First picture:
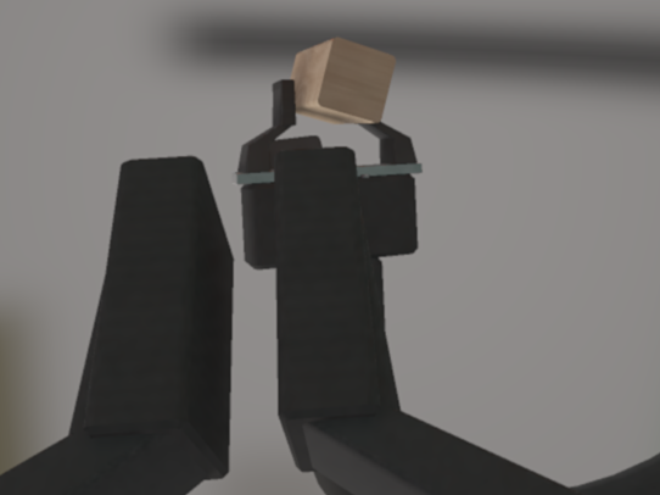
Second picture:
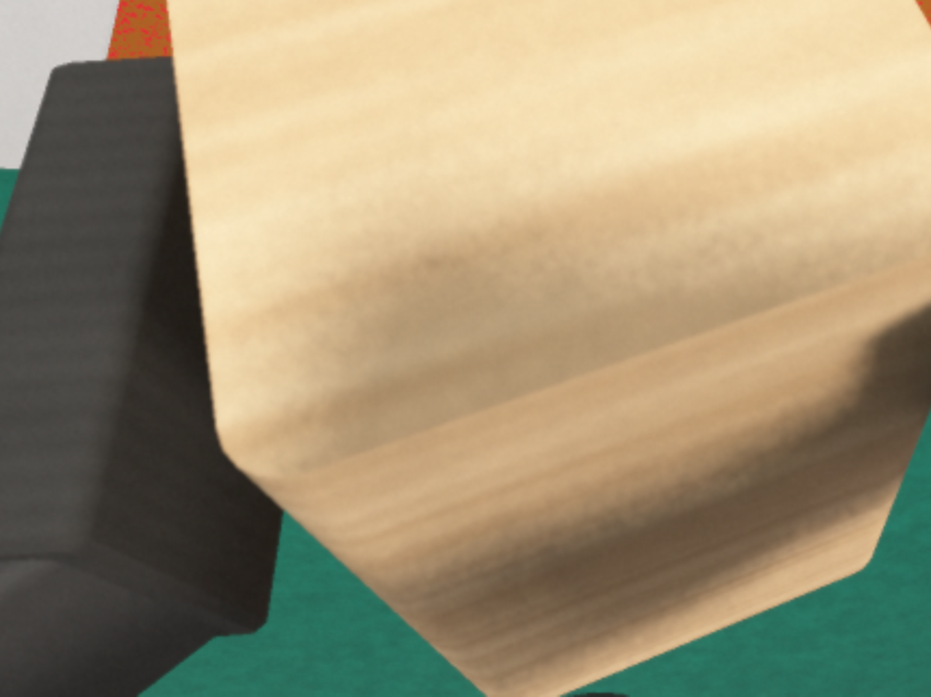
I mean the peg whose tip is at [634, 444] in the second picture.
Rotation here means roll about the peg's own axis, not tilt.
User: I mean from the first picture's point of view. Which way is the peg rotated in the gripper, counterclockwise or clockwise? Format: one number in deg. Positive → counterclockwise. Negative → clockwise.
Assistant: -17
